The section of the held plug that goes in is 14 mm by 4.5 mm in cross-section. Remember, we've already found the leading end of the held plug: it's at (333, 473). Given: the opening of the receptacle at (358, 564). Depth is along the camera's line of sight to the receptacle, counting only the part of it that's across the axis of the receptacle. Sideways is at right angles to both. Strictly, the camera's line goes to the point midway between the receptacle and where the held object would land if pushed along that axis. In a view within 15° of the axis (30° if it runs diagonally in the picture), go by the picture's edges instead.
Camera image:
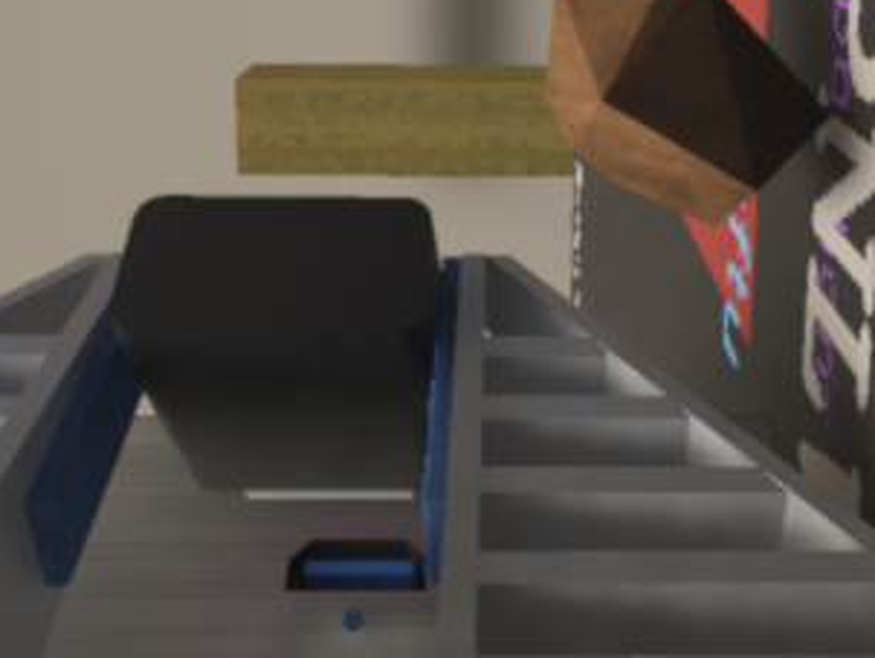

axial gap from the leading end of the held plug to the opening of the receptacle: 25 mm
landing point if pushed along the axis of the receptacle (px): (358, 563)
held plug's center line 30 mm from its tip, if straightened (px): (287, 304)
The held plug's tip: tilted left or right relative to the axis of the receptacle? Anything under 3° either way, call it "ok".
ok
